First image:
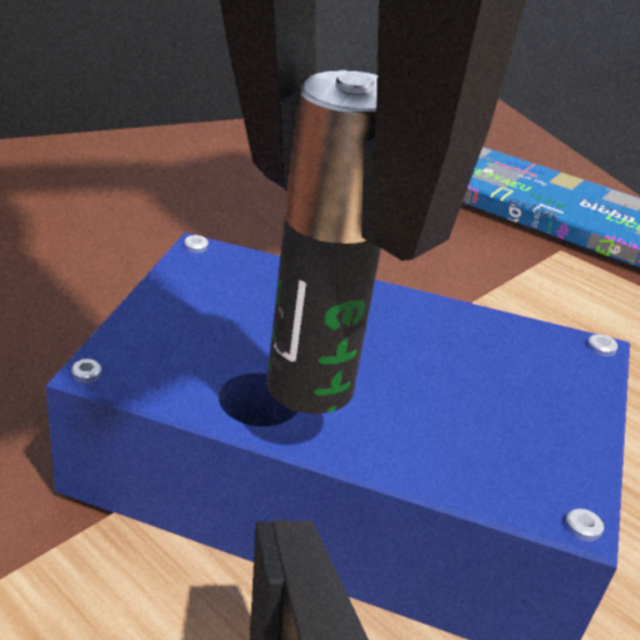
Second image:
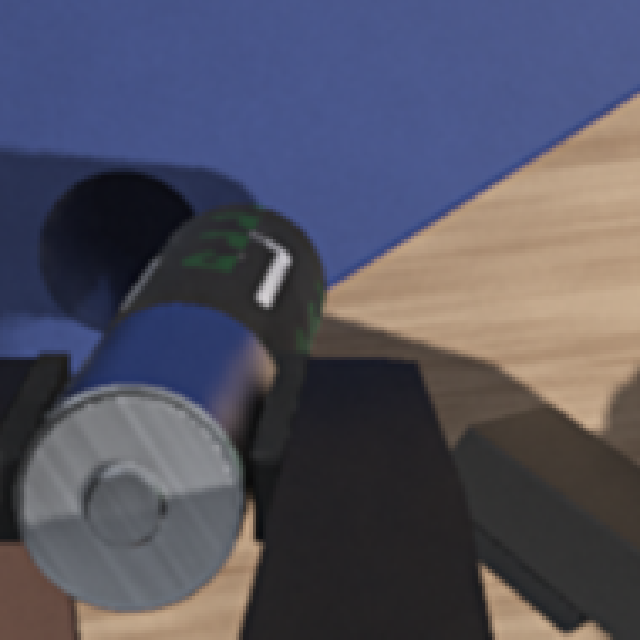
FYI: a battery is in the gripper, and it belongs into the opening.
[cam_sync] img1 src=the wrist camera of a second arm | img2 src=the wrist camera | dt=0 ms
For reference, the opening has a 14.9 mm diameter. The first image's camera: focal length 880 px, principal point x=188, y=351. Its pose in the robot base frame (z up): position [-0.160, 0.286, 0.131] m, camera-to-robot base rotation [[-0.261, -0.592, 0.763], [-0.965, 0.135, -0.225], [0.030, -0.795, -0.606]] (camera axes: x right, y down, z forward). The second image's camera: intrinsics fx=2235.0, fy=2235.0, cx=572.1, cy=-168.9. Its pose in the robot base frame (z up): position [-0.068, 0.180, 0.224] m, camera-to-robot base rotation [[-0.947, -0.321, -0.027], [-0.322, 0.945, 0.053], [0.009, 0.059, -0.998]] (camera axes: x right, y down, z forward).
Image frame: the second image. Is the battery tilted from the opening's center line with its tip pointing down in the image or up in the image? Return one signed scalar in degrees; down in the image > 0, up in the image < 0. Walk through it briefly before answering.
Tip at x=241, y=286
50 mm back along its center line: x=128, y=501
If it were straight, that would be at x=128, y=501
The difference has a component of 0.0 px up in the image
At about 16.03 px/mm, that's 0.0 / 16.03 = 0.0 mm
Its back end leans asin(0.0 / 50) = 0° that way
Final answer: 0
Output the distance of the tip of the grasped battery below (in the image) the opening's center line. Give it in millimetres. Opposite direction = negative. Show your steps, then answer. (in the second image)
Tip at x=241, y=286, opening at x=122, y=253
Gap along the axis ≈ 11.4 mm
Pushed straight in, it lands at x=259, y=253
Its miss has a component of 0.3 px down in the image
Scale that way ≈ 11.14 px/mm
Offset = 0.3 / 11.14 = 0.0 mm
Final answer: 0.0
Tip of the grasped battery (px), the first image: x=309, y=386
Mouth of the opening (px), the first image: x=259, y=398
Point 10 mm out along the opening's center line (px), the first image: x=263, y=355
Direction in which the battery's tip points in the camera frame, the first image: [-0.03, 0.79, 0.61]
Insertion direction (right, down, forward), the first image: [-0.03, 0.79, 0.61]
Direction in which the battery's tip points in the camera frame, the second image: [-0.01, -0.06, 1.00]
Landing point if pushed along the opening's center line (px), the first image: x=302, y=437
